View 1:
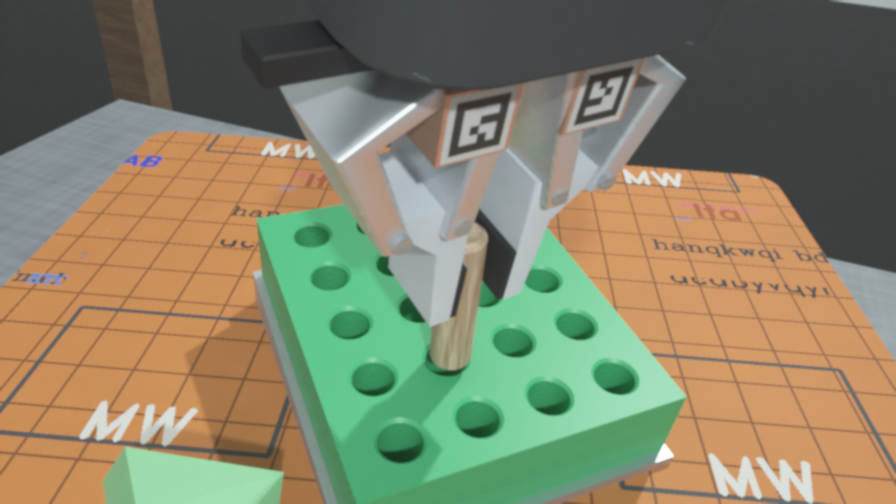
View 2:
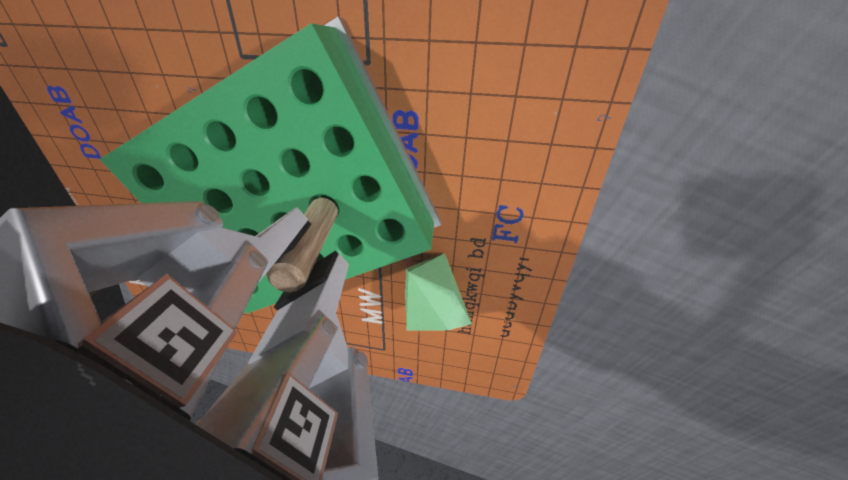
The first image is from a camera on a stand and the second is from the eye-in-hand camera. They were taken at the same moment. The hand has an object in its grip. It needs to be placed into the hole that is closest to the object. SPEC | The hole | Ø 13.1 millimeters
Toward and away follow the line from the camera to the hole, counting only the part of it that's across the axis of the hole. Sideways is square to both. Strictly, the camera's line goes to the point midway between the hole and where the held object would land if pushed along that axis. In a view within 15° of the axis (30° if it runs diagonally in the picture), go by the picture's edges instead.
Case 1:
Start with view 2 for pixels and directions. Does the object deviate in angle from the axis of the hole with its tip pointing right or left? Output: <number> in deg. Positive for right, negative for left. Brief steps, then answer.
Tip at [324, 208]
50 mm back along its center line: [286, 277]
If it were straight, that would be at [272, 273]
The difference has a component of 13.0 px right
At about 3.1 px/mm, that's 13.0 / 3.1 = 4.2 mm
Its rear end leans asin(4.2 / 50) = 5° that way, so its tip points left
So: -5
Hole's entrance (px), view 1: [446, 357]
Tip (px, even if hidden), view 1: [450, 356]
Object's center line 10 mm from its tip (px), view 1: [452, 335]
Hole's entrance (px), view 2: [323, 208]
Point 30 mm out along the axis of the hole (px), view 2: [297, 240]
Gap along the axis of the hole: 2.7 mm
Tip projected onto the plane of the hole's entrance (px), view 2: [326, 206]
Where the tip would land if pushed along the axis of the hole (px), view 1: [449, 362]

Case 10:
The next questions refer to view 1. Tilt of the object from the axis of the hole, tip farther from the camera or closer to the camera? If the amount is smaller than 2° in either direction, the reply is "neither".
Farther

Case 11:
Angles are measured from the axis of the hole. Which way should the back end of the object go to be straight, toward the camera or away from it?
Away from the camera, by 5°.
